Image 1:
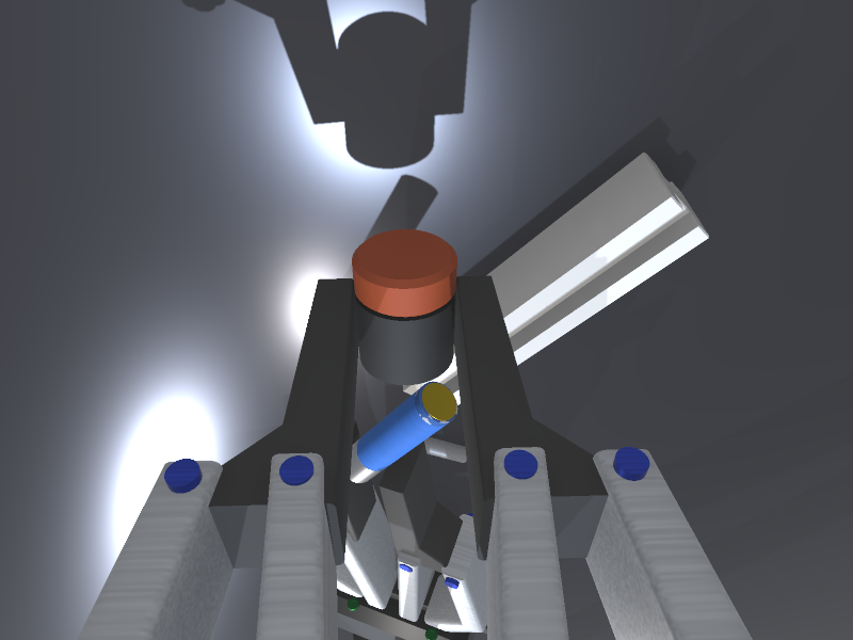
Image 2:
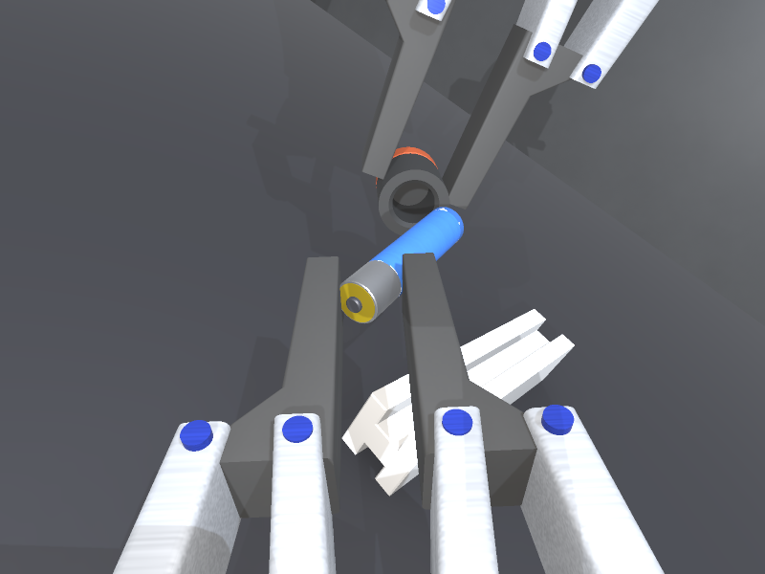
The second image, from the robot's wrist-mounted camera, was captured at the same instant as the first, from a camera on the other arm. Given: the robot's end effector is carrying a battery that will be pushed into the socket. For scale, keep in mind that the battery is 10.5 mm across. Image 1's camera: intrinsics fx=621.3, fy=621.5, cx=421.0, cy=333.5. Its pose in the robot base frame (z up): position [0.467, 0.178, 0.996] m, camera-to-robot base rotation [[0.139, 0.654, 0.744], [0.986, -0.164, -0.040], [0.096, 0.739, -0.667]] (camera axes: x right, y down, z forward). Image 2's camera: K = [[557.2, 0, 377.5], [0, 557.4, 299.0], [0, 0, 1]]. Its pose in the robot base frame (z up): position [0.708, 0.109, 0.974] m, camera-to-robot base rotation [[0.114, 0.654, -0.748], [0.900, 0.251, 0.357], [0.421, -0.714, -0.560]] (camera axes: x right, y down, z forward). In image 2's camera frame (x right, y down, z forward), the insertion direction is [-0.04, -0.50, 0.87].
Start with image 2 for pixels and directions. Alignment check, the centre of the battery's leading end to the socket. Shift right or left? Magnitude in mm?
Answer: Left, 6.8 mm

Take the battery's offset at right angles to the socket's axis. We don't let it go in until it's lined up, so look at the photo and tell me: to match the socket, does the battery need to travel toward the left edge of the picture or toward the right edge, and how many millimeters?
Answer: Toward the left edge, 6.8 mm

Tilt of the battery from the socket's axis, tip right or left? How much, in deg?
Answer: Right, 33°

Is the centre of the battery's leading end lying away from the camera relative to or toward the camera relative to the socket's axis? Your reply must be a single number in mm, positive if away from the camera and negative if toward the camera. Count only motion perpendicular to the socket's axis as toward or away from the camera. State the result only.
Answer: 3.3

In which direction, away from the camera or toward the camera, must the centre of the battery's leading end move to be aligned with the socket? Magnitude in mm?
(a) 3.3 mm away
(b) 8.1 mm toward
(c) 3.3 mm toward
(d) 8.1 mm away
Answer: c

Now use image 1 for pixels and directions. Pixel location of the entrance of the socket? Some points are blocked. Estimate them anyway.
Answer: [406, 352]

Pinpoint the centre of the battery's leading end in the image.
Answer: [439, 401]

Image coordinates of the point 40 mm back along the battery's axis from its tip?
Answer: [363, 460]

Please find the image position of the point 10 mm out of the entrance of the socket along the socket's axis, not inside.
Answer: [407, 385]

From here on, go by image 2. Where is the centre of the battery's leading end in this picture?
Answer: [446, 224]

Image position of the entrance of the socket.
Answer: [413, 204]

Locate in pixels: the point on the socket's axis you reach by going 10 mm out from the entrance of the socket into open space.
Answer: [417, 217]

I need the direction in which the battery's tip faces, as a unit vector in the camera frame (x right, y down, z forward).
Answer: [0.53, -0.47, 0.71]

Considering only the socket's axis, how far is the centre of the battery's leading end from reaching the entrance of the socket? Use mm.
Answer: 13.5 mm

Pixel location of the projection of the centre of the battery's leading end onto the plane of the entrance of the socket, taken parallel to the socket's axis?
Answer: [439, 207]

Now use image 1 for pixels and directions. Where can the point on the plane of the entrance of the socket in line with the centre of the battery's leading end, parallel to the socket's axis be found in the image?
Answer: [440, 357]

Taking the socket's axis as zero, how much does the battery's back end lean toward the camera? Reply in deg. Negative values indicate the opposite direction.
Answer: -16

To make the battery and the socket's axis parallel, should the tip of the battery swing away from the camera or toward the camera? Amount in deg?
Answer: Away, 16°
